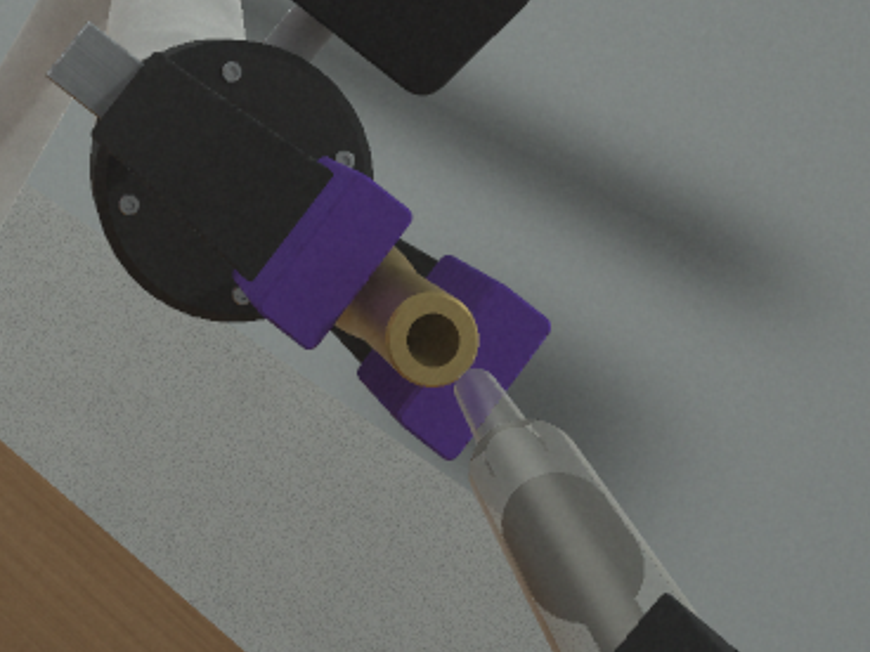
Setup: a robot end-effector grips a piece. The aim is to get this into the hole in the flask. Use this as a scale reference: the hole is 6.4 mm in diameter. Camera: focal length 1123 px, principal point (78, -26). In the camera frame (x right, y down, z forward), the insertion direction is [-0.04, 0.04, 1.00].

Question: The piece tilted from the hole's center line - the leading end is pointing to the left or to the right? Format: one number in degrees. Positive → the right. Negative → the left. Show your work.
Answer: Leading end at (476, 389)
30 mm back along its center line: (576, 555)
If it were straight, that would be at (619, 508)
The difference has a component of 41.5 px to the left
At about 12.06 px/mm, that's 41.5 / 12.06 = 3.4 mm
Its rear end leans asin(3.4 / 30) = 7° that way, so its leading end points to the right
So: 7
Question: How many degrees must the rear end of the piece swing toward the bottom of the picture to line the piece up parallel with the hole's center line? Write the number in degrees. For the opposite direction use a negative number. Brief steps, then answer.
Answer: Leading end at (476, 389)
30 mm back along its center line: (576, 555)
If it were straight, that would be at (619, 508)
The difference has a component of 48.0 px toward the bottom of the picture
At about 12.52 px/mm, that's 48.0 / 12.52 = 3.8 mm
Its rear end leans asin(3.8 / 30) = 7° that way, so its leading end points toward the top of the picture
So: -7
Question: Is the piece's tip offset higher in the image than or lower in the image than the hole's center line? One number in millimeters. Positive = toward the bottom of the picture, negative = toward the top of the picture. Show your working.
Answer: Leading end at (476, 389), hole at (433, 340)
Gap along the axis ≈ 12.1 mm
Pushed straight in, it lands at (436, 356)
Its miss has a component of 15.9 px toward the bottom of the picture
Scale that way ≈ 8.52 px/mm
Offset = 15.9 / 8.52 = 1.9 mm
So: 1.9
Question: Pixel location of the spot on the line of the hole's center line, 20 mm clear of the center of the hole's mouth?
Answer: (502, 396)
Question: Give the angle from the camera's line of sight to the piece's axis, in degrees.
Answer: 28°
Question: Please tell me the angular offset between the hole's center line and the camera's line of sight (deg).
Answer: 24°
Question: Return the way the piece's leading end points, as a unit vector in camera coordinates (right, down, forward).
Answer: [0.08, -0.08, 0.99]
